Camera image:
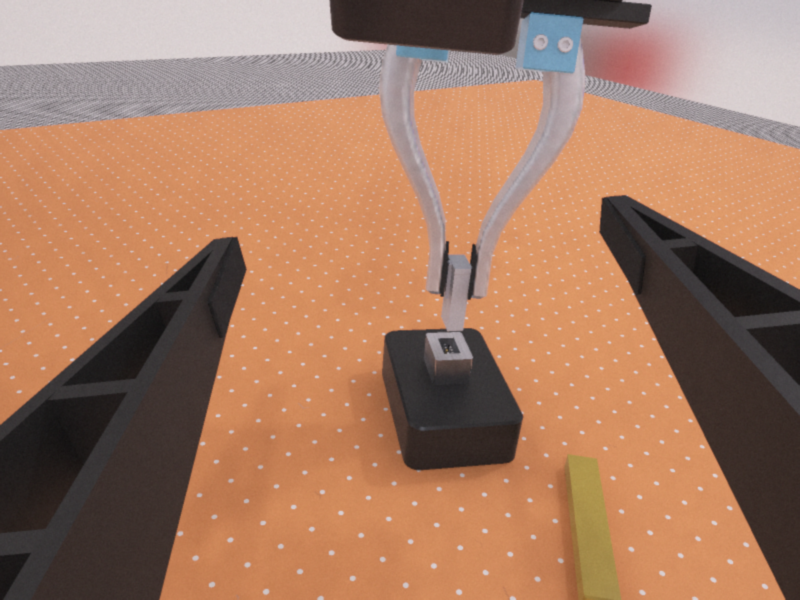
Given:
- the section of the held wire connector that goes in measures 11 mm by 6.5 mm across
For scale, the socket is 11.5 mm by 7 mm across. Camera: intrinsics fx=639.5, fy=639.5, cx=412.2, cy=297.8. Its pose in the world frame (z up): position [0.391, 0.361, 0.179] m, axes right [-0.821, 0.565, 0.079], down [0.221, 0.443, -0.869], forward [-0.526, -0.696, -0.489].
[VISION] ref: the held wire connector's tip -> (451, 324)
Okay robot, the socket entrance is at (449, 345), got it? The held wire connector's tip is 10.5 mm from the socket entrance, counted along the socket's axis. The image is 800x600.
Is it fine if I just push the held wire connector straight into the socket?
Yes. It's lined up and straight, so push it straight in.
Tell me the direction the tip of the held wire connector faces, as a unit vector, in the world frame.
[0.00, 0.00, -1.00]
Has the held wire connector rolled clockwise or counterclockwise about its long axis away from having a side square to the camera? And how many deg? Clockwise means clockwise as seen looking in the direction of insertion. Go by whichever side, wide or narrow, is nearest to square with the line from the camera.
17.8° counterclockwise
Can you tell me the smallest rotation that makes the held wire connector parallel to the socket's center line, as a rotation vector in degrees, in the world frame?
[0, 0, 0]
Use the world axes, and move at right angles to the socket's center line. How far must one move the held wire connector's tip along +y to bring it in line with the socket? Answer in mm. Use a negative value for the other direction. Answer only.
0
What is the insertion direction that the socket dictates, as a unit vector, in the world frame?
[0.00, 0.00, -1.00]
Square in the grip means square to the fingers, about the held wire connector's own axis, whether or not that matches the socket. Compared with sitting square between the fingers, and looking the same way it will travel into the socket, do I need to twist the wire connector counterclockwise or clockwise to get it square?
clockwise
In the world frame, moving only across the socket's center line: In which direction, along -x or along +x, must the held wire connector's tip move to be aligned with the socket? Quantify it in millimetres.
0 mm
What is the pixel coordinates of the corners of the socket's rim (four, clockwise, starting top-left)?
(437, 338), (453, 337), (460, 353), (444, 353)
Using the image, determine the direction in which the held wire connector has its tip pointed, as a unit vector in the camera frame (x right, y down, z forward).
[-0.08, 0.87, 0.49]
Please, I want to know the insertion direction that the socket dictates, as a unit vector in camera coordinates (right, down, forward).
[-0.08, 0.87, 0.49]
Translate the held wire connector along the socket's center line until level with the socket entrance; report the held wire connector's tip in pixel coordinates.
(449, 345)
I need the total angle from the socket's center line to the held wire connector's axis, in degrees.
0.1
